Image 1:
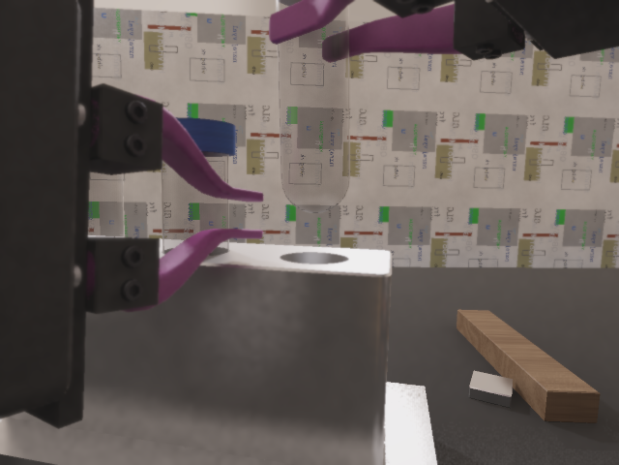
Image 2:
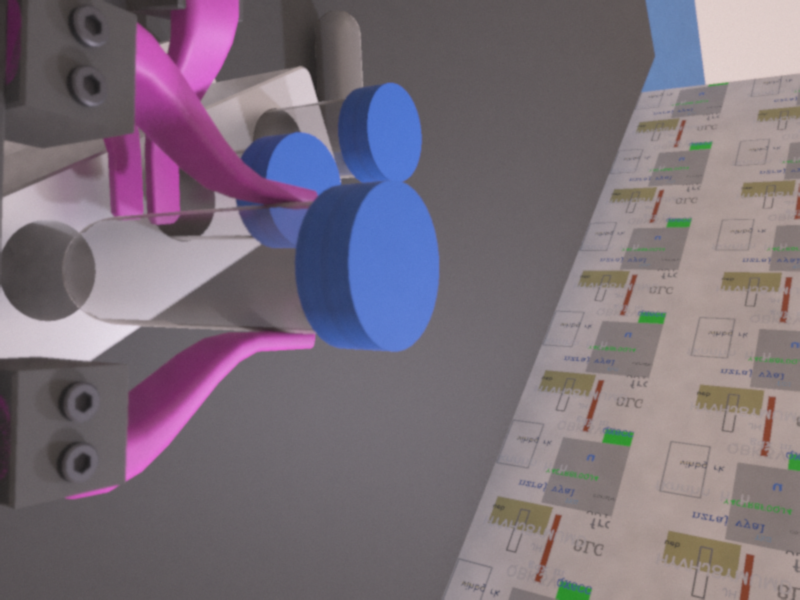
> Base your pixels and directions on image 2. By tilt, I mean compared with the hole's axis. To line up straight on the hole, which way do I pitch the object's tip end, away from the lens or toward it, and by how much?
Away from the lens, 2°
